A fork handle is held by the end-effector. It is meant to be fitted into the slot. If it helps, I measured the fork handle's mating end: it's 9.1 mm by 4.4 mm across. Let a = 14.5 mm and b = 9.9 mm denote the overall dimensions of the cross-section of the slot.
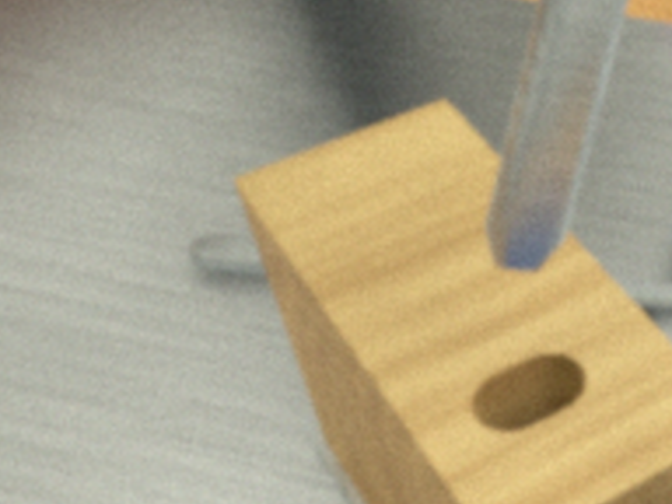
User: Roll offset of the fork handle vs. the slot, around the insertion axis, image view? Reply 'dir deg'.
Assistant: cw 12
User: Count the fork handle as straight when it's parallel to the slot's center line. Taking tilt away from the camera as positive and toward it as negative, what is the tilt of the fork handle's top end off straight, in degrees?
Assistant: +20°
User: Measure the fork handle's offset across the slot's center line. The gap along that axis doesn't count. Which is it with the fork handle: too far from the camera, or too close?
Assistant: Too close to the camera, 2 mm.
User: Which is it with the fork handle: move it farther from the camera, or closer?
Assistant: Move it farther from the camera, 2 mm.
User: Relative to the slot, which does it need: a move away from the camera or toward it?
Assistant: away
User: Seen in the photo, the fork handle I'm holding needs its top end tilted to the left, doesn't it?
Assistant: Yes
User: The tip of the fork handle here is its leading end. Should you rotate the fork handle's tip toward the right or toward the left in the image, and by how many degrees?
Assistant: Toward the right, 21°
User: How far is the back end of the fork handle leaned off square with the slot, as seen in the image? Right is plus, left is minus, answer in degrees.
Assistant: 21°
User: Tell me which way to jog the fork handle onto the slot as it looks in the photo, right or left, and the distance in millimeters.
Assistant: Left, 1 millimeter
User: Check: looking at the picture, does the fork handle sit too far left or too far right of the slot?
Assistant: Too far right
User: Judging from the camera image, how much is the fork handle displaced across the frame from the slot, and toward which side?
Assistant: 1 mm toward the right
